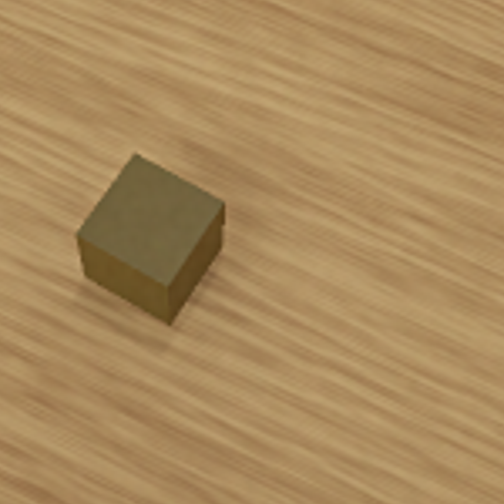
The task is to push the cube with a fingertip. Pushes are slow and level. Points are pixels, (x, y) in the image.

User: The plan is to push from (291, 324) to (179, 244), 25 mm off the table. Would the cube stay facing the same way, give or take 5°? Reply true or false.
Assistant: true
